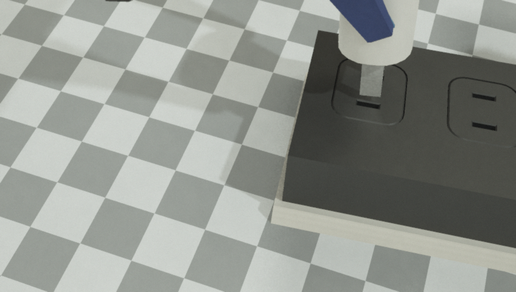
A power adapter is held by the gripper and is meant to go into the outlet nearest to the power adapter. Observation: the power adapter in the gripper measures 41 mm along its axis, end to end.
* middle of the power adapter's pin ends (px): [372, 81]
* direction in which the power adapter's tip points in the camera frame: [0.05, 0.70, 0.71]
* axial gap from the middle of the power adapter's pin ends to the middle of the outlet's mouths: 2.0 mm
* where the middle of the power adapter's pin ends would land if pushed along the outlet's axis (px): [370, 86]
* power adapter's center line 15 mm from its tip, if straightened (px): [381, 45]
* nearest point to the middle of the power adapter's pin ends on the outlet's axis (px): [371, 85]
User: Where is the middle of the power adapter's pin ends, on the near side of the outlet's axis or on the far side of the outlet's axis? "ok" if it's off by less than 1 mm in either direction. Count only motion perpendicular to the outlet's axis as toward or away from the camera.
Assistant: far side
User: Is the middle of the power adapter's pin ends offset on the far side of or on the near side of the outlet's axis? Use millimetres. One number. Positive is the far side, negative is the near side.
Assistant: 1.5
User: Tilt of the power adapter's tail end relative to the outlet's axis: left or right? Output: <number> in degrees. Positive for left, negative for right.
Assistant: 6
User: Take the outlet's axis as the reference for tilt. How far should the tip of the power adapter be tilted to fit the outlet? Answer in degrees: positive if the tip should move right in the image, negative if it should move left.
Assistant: -6°
